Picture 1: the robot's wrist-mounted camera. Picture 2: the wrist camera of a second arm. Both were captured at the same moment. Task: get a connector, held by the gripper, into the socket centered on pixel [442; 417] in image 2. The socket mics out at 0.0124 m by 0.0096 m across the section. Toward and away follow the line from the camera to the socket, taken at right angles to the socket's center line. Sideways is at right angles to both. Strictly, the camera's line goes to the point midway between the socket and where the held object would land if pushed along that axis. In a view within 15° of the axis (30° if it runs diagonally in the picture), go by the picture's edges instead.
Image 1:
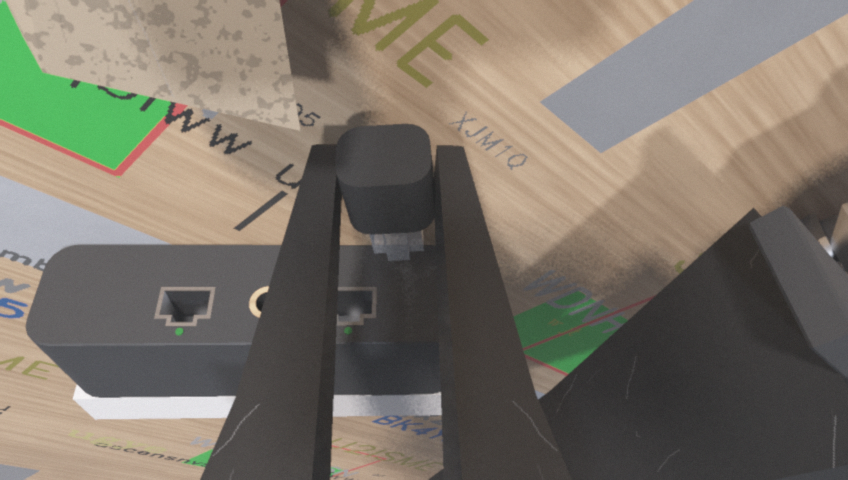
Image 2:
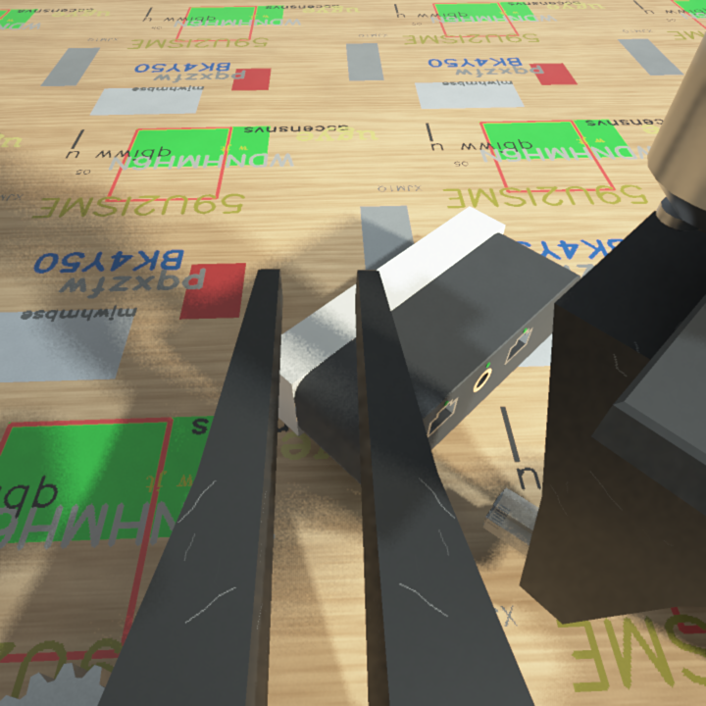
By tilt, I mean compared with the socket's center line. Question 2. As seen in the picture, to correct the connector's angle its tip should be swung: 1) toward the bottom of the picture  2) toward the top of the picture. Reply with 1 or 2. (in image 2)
2
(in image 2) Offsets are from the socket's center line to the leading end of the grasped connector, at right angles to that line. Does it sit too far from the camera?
No.
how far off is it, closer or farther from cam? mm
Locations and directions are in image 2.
closer, 6 mm
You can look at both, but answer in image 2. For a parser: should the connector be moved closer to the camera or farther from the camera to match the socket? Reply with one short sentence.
It should be moved farther from the camera.
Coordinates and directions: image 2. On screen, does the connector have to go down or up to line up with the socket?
Up
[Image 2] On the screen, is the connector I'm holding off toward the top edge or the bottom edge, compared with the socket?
bottom
